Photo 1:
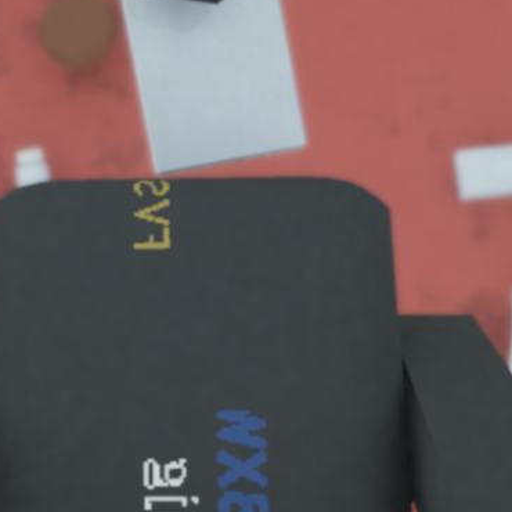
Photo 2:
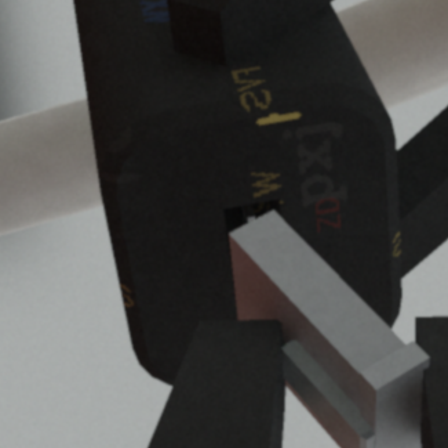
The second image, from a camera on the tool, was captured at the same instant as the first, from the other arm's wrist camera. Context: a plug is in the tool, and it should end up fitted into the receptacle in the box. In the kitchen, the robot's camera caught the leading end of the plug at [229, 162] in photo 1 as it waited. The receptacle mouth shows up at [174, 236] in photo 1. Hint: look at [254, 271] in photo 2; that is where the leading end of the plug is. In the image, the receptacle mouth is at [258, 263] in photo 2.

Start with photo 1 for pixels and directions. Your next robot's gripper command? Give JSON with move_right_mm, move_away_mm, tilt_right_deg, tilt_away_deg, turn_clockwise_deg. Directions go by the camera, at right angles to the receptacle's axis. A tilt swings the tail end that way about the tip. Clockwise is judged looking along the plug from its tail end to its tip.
{"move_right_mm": -4.9, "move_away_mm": -1.3, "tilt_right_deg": 10, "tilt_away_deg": 23, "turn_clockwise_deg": 2}

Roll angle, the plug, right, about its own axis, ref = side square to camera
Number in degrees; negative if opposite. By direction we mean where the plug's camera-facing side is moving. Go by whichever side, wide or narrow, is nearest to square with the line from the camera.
6
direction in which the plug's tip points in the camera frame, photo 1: [0.19, 0.98, 0.03]
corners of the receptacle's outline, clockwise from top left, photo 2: [223, 209], [279, 198], [291, 314], [239, 324]
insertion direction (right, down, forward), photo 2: [-0.19, -0.57, 0.80]
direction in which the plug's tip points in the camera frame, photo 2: [-0.57, -0.58, 0.58]
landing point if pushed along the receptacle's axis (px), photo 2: [240, 224]
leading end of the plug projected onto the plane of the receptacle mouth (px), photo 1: [231, 241]

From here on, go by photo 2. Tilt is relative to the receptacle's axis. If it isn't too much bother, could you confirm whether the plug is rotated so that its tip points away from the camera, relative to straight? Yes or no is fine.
No

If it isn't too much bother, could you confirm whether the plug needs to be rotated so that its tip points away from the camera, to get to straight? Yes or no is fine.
Yes

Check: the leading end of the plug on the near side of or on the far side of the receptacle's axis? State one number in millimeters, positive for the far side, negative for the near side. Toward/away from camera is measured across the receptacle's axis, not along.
-5.0

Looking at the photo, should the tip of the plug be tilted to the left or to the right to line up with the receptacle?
To the right.

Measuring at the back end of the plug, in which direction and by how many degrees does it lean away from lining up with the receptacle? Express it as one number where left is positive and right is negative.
-21°
